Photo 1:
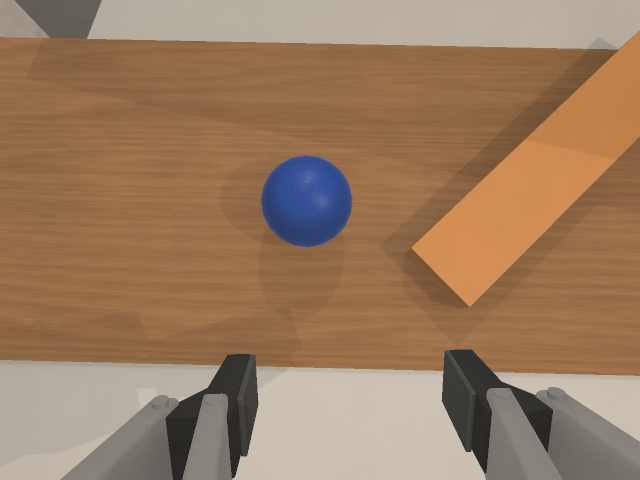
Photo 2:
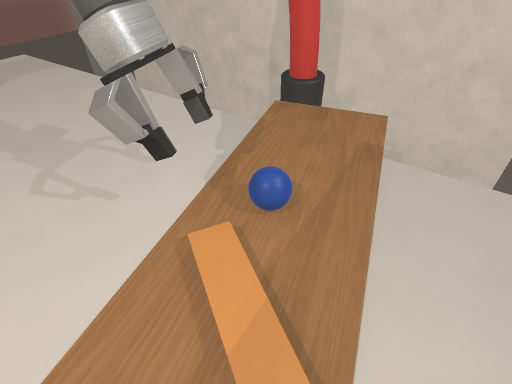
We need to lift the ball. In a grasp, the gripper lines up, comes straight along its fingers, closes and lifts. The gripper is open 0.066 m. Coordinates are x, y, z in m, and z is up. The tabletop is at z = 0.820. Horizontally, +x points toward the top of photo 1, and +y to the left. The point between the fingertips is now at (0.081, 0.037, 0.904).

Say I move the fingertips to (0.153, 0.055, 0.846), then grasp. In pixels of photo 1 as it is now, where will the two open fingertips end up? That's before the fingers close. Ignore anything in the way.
(242, 222) and (368, 219)

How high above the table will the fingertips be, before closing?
0.026 m

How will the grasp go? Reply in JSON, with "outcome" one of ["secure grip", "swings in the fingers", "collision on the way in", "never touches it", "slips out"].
{"outcome": "secure grip"}

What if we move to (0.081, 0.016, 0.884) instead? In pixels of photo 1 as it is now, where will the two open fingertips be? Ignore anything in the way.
(317, 372) and (481, 369)

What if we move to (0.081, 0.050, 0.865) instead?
(241, 367) and (388, 364)
